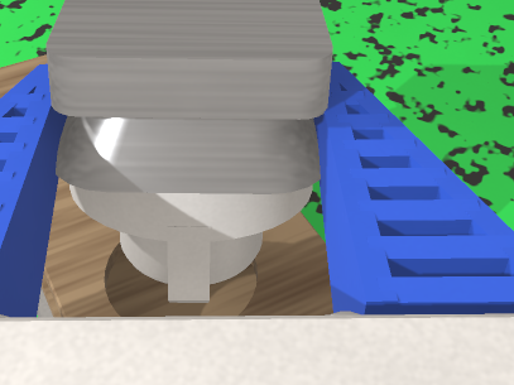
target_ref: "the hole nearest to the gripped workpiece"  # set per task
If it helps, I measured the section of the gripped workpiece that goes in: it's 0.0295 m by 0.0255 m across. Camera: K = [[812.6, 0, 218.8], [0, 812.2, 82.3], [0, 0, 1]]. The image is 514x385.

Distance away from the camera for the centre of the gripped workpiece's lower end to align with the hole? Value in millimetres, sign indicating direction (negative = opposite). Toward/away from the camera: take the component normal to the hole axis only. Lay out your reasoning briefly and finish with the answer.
Leading end at [191, 240], hole at [181, 272]
Gap along the axis ≈ 11.1 mm
Pushed straight in, it lands at [193, 279]
Its miss has a component of 8.0 px nearer to the camera
Scale that way ≈ 4.24 px/mm
Offset = 8.0 / 4.24 = 1.9 mm
Answer: 1.9
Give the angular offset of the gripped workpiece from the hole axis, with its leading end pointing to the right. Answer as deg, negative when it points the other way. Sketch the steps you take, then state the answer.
Leading end at [191, 240]
30 mm back along its center line: [191, 93]
If it were straight, that would be at [185, 112]
The difference has a component of 7.3 px to the right
At about 6.26 px/mm, that's 7.3 / 6.26 = 1.2 mm
Its rear end leans asin(1.2 / 30) = 2° that way, so its leading end points to the left
Answer: -2
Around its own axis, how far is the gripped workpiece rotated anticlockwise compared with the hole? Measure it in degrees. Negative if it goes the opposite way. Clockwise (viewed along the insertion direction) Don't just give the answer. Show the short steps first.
Across its leading end, its midline runs from [124, 239] to [258, 240]
Matched to the hole, that would run from [129, 258] to [249, 222]
So it's rolled about 27° clockwise
Answer: -27
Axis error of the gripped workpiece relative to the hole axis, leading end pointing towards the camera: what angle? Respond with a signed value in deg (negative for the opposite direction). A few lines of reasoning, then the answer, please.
If it were straight, the gripped workpiece would be seen about 41° from end-on
It's seen about 51° from end-on
Its rear end leans 51 - 41 = 10° further from the camera, so its leading end points nearer to the camera
Answer: 10
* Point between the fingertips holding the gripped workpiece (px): [189, 81]
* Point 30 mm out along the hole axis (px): [174, 156]
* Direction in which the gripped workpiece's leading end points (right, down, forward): [-0.02, 0.88, 0.47]
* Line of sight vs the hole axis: 39°
